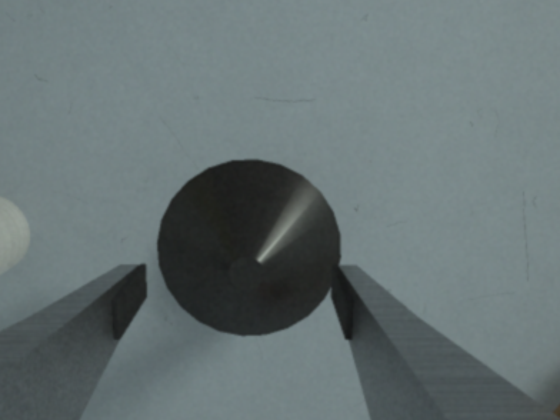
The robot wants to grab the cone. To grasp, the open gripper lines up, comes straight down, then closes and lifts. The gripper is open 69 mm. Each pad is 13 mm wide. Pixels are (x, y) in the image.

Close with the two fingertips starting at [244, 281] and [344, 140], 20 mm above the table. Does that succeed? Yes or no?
No
